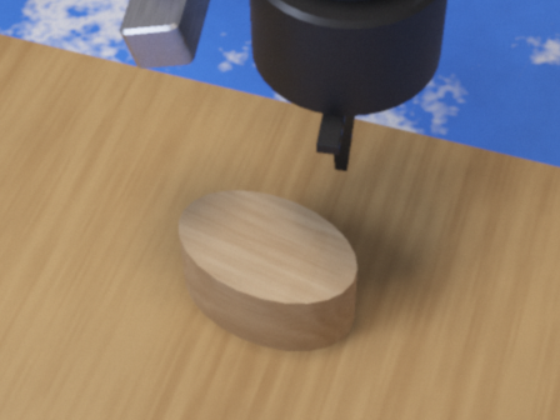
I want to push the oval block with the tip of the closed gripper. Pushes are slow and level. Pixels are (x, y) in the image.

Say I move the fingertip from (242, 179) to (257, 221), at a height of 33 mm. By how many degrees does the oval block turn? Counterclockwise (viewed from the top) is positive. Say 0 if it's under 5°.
0
